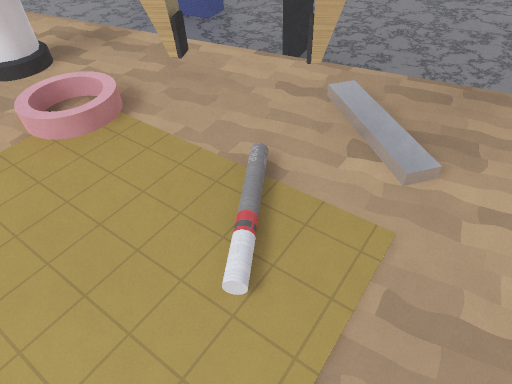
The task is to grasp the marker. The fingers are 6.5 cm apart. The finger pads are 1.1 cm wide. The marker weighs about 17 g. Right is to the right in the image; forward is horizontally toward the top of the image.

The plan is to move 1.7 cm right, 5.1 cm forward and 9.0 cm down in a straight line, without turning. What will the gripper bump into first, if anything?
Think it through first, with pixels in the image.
Path of the gripper's tip: [244, 56] to [273, 139]
Height above the table: 12.4 cm to 3.5 cm
Nothing is in the way.
Answer: Nothing
